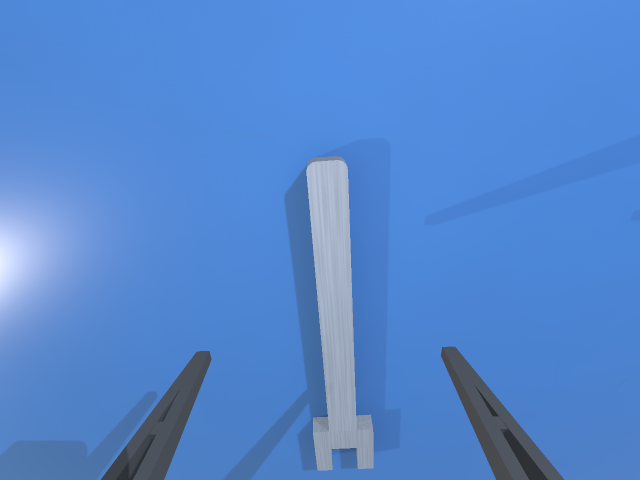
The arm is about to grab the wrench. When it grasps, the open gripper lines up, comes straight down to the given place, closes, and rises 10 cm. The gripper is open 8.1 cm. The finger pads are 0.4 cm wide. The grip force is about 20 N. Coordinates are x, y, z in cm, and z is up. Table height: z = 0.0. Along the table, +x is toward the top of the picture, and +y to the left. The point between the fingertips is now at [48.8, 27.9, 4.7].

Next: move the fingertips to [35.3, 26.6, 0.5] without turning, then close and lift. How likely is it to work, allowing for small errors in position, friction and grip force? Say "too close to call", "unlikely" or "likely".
too close to call

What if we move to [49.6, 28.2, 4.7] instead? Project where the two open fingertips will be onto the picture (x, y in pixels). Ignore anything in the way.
[196, 336] and [434, 332]

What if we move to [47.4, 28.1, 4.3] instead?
[213, 375] and [425, 371]

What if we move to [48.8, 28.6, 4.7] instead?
[190, 356] and [422, 352]

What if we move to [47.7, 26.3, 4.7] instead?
[258, 378] and [480, 374]

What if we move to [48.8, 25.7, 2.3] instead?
[280, 313] and [473, 309]

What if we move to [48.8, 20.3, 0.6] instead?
[397, 290] and [570, 287]

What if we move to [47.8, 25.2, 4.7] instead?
[286, 375] and [509, 371]
